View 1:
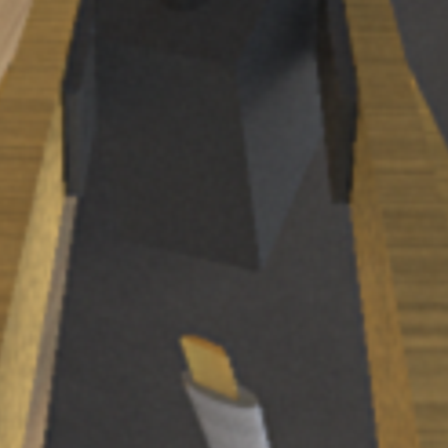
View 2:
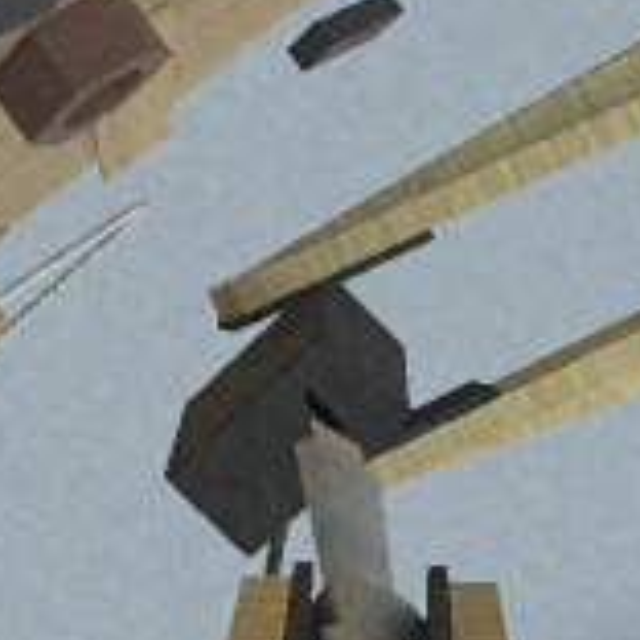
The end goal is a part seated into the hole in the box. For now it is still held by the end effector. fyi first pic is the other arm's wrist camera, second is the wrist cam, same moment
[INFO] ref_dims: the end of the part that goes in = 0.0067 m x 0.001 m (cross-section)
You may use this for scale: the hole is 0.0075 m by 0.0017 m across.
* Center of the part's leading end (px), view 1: [205, 344]
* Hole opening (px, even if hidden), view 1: [216, 205]
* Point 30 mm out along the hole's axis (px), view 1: [240, 364]
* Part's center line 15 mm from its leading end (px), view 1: [228, 418]
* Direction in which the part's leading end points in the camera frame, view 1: [-0.17, -0.77, -0.62]
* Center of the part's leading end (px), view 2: [333, 436]
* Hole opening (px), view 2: [322, 413]
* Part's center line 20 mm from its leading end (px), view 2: [346, 512]
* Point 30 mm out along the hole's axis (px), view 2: [317, 502]
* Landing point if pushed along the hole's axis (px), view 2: [336, 380]
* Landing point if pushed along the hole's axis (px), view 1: [185, 231]
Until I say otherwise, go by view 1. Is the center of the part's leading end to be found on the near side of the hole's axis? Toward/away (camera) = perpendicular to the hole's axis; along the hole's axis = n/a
Yes
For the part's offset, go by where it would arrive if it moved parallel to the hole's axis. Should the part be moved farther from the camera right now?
Yes
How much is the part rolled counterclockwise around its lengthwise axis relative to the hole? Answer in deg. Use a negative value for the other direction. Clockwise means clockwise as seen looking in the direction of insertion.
13
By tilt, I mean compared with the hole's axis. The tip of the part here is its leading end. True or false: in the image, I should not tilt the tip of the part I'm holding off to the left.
True
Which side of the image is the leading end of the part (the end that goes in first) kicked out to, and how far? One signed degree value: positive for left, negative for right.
5°
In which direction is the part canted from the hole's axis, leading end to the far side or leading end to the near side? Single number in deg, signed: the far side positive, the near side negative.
3
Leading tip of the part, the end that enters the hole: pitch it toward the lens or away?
Toward the lens
